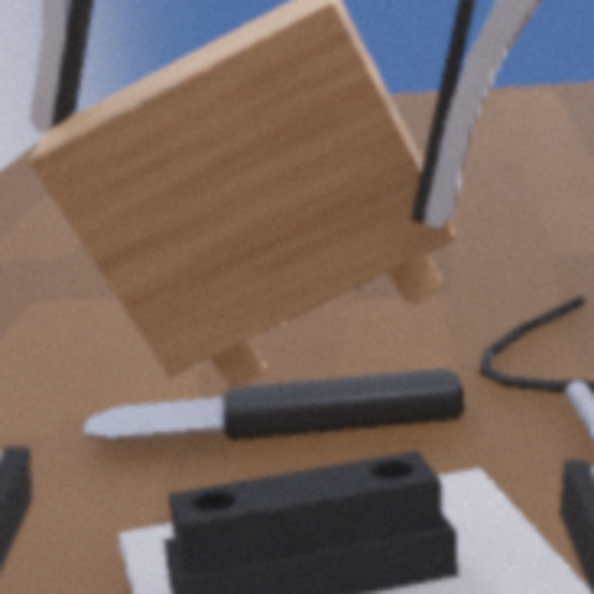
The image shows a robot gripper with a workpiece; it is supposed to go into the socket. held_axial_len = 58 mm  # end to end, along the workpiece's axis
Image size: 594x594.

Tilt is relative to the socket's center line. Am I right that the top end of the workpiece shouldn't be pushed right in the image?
No
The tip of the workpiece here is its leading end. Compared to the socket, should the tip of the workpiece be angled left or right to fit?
Left.
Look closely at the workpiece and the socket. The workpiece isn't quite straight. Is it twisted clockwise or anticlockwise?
clockwise
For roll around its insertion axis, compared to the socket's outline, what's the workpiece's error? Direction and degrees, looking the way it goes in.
Clockwise 15°
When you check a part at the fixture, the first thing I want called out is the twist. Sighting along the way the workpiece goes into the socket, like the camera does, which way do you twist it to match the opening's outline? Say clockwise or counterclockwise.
counterclockwise
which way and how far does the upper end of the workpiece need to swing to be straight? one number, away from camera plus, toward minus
+7°
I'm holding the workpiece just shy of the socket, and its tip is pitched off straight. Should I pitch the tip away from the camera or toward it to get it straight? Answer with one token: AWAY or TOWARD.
TOWARD
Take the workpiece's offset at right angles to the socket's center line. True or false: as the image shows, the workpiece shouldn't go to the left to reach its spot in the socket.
False
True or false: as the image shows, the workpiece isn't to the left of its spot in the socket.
True
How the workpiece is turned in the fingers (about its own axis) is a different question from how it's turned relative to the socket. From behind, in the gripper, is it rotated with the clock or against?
against
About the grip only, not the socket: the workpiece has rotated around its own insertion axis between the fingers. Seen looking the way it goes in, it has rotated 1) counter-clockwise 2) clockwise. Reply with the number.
1
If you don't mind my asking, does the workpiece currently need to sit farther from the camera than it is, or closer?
farther
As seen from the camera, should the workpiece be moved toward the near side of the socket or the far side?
far
